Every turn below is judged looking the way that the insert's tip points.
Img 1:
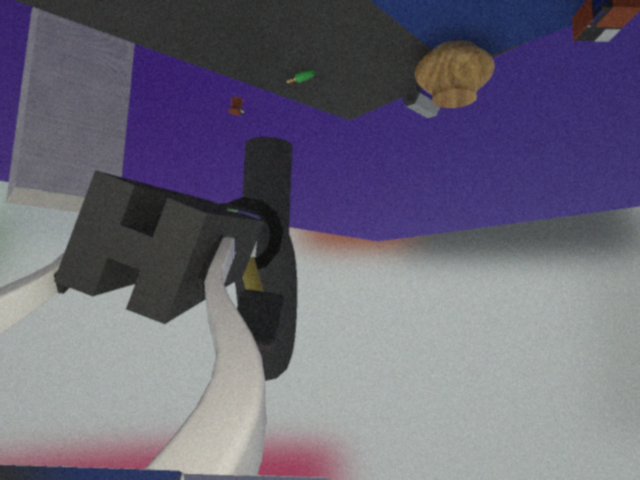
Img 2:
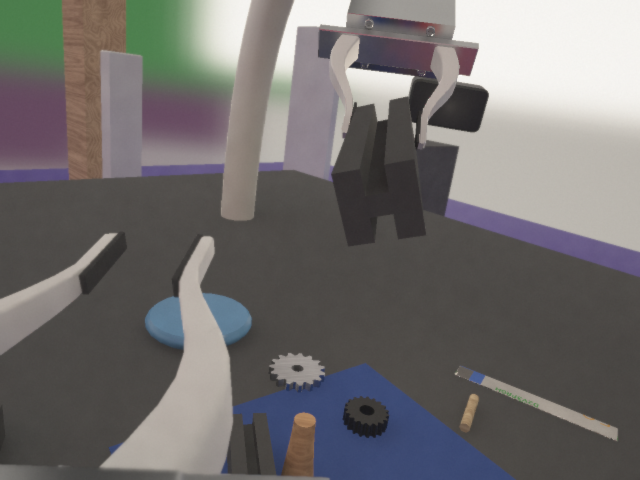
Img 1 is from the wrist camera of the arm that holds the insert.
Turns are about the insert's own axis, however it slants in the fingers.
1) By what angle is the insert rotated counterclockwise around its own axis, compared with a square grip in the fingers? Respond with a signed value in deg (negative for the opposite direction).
-19

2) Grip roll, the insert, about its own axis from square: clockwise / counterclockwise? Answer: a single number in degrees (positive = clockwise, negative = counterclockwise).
19
